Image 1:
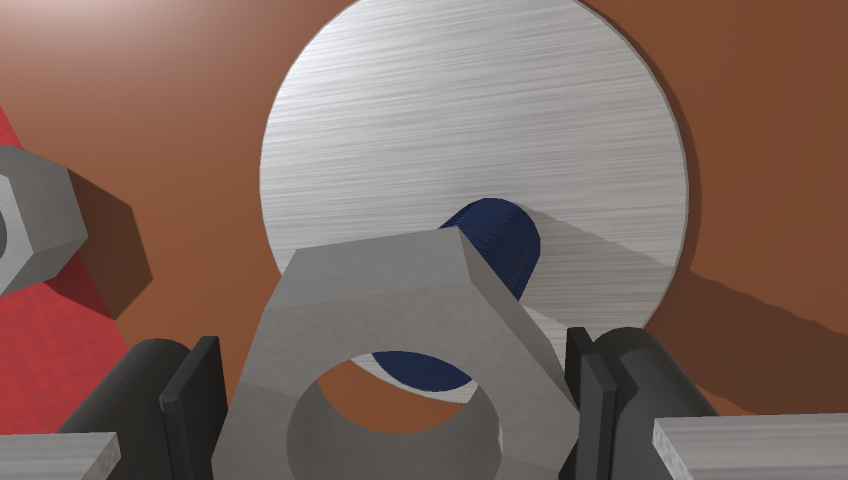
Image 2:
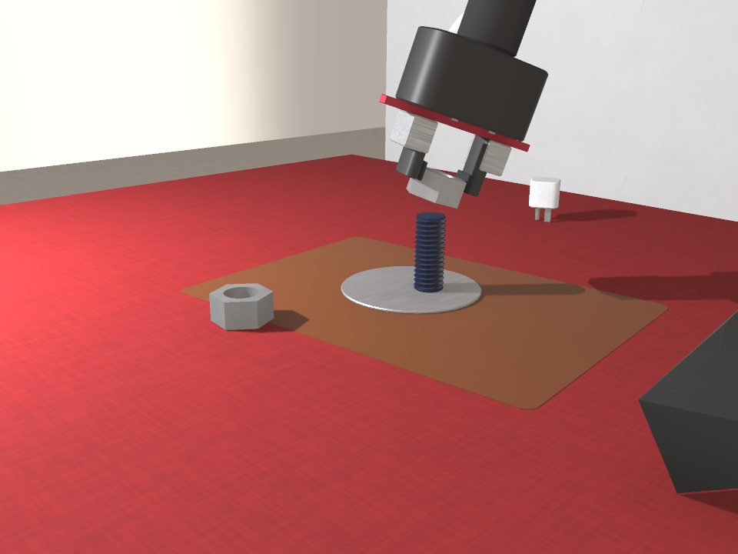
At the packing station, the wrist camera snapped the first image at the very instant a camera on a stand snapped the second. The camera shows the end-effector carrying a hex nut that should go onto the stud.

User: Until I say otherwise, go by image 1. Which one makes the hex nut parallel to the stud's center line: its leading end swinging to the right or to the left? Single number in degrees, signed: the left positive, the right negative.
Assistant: -18

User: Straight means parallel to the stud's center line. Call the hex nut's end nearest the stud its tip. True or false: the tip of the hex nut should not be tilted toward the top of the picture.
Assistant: True

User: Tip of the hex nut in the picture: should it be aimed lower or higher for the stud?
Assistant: lower

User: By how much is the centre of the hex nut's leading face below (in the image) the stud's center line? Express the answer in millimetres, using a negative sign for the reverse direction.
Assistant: -0.3

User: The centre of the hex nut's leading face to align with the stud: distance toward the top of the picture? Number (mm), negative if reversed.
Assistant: -0.3

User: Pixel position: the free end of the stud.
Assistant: (424, 329)

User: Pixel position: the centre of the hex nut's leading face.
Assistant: (398, 360)

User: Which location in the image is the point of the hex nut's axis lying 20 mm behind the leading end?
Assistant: (395, 445)

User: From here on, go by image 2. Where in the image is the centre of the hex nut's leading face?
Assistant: (431, 198)

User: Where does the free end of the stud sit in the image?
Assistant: (430, 215)

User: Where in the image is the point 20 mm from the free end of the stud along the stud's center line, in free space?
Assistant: (431, 189)

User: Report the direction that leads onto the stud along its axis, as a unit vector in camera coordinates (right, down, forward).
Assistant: [-0.01, 0.95, 0.31]

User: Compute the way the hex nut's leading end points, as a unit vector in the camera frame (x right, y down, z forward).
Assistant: [-0.32, 0.92, 0.22]

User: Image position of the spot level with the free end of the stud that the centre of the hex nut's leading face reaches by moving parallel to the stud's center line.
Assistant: (430, 215)

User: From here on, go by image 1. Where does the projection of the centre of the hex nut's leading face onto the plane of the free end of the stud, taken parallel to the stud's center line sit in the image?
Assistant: (424, 328)
